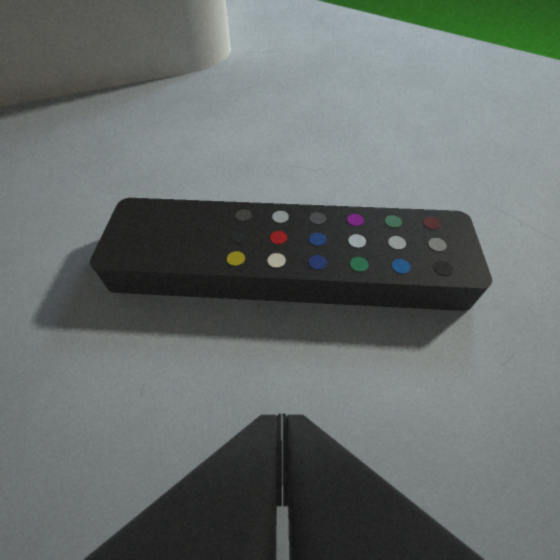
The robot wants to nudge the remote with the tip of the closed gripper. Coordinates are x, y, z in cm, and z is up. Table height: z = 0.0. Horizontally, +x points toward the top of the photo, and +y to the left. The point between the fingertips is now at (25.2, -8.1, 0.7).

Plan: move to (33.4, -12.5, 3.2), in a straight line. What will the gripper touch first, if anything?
Nothing
